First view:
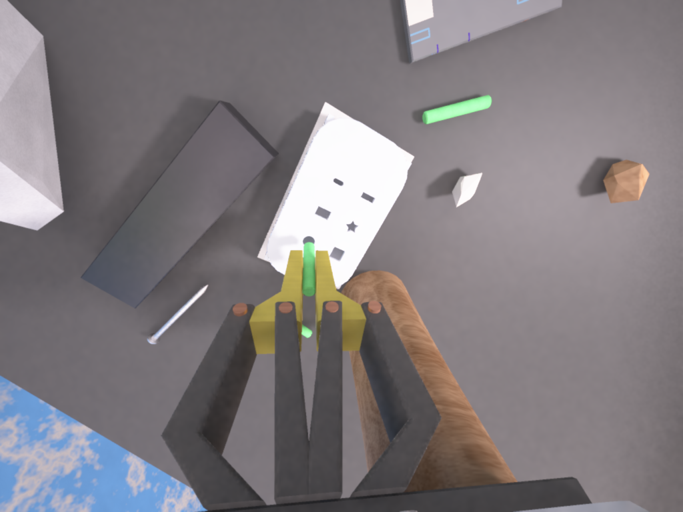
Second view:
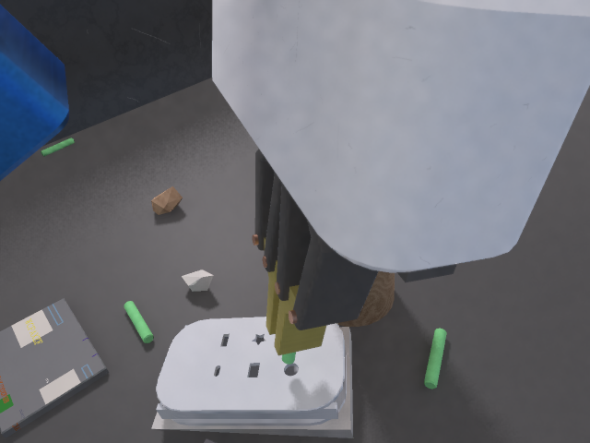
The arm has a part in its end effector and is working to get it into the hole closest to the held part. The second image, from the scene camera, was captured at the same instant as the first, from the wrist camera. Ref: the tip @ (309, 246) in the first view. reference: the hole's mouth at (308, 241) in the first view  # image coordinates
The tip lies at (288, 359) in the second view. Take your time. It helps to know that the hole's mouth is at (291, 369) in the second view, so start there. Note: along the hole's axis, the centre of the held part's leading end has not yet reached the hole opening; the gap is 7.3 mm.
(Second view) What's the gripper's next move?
Tilt the part's rear end 15.7 degrees left, pivoting on its tip. Then guide it straight in.
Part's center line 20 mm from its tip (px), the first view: (309, 271)
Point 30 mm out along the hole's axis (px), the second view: (279, 327)
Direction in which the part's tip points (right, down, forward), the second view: [-0.10, 0.83, 0.54]
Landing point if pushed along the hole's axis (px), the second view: (290, 369)
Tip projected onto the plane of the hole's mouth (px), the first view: (308, 241)

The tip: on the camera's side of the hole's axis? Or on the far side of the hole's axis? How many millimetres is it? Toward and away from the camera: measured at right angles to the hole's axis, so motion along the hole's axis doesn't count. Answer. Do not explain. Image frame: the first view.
0.2 mm to the camera's side

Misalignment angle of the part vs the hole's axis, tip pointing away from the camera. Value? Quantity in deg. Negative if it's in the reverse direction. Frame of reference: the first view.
-15.4

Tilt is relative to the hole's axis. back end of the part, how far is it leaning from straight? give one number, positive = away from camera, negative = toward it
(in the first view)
+15.4°
